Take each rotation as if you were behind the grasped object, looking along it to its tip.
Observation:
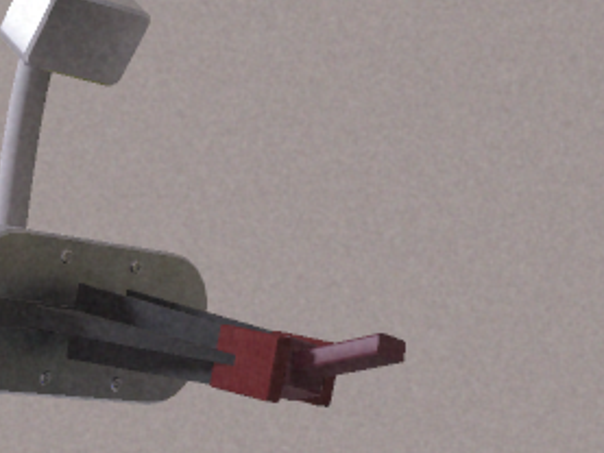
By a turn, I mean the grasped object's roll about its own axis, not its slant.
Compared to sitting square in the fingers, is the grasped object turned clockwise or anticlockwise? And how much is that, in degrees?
11° anticlockwise
